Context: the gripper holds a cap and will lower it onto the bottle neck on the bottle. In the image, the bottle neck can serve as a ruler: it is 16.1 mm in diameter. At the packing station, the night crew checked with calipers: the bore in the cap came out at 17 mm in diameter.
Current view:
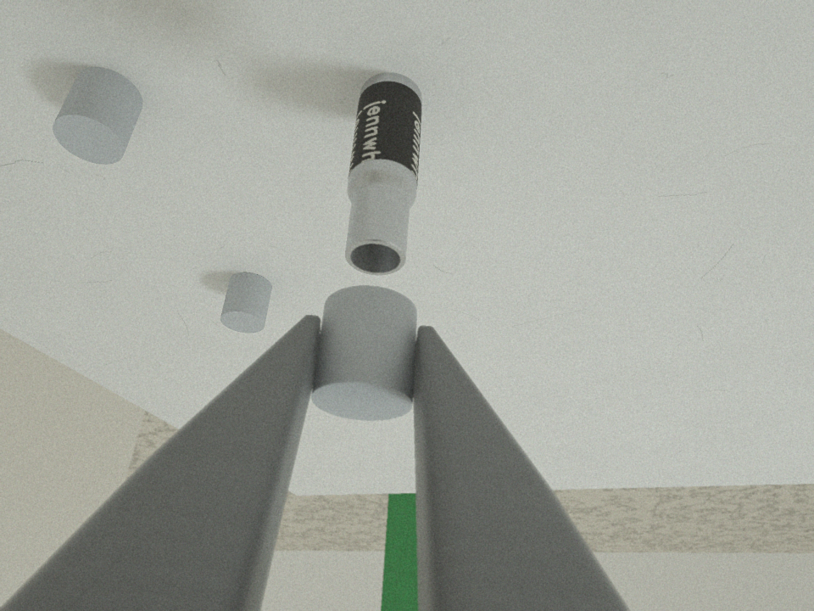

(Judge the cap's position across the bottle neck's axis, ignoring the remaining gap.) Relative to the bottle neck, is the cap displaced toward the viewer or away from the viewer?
Toward the viewer

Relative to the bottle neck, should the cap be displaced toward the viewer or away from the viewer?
Away from the viewer
